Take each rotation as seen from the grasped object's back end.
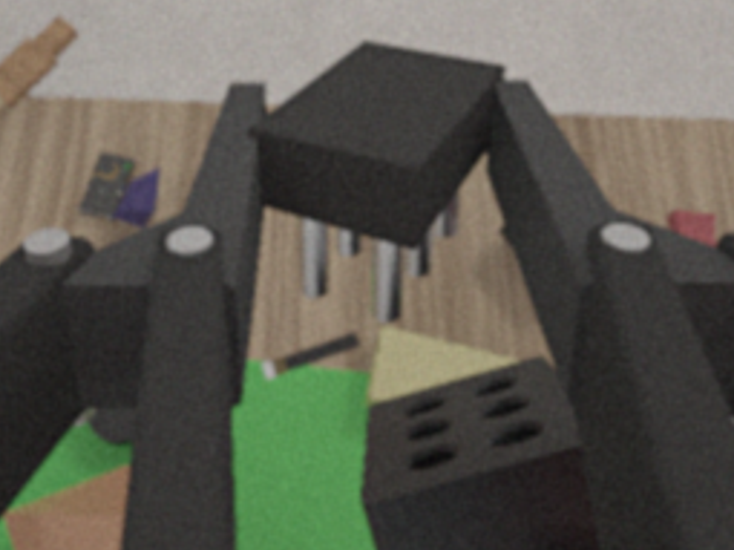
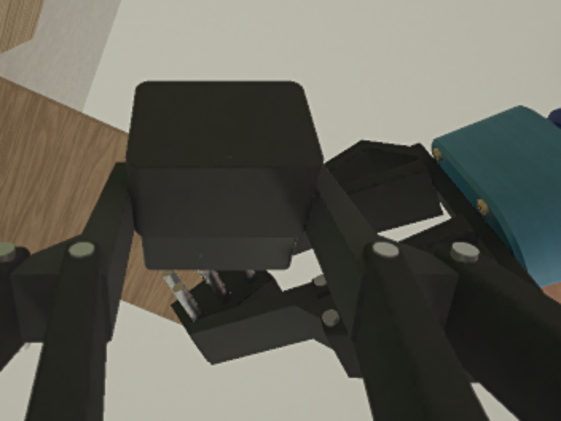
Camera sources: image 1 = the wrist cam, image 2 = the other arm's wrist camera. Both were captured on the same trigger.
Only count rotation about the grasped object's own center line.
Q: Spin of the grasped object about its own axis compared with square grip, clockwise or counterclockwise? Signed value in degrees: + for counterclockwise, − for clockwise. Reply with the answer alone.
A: -28

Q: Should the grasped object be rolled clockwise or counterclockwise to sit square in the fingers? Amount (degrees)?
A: counterclockwise, 28°

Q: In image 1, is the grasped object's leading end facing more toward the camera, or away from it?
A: away
